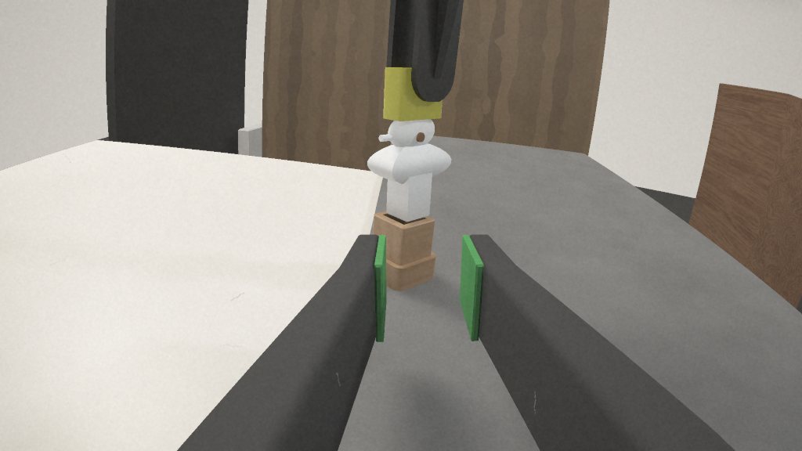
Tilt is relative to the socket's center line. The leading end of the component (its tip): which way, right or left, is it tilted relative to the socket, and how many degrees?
Right, 2°

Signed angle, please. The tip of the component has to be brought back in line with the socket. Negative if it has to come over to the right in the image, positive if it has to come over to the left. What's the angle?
2°

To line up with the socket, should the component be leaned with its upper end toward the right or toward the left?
Its upper end should be leaned toward the right.

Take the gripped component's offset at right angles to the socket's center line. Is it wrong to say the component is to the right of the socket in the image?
No
